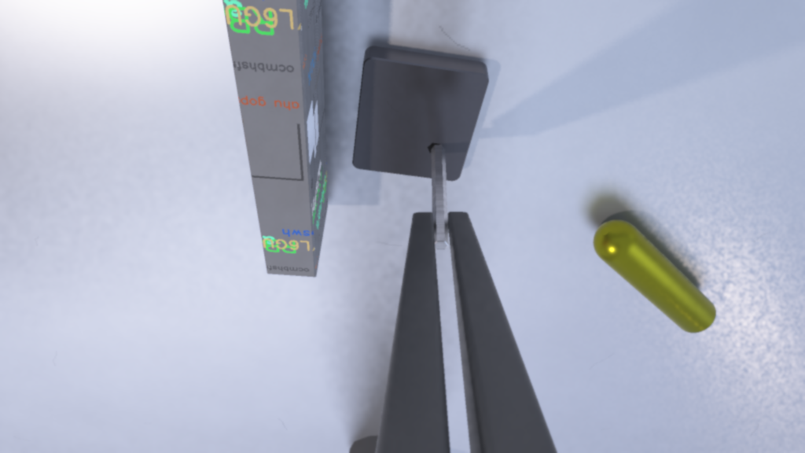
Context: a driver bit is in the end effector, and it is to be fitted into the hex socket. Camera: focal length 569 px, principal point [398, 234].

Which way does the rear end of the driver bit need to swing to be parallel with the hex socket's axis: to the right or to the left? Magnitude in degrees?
0°
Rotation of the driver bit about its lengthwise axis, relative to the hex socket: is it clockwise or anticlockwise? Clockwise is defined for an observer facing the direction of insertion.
Anticlockwise
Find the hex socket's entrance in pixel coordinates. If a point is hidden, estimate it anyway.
[434, 148]
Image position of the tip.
[438, 149]
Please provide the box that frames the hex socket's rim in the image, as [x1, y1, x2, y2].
[427, 142, 442, 153]
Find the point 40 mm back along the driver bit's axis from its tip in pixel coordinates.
[440, 227]
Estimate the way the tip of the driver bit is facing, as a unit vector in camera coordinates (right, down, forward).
[0.03, -0.74, 0.67]
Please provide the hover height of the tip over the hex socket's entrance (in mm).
0 mm
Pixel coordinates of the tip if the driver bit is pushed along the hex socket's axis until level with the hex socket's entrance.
[438, 148]
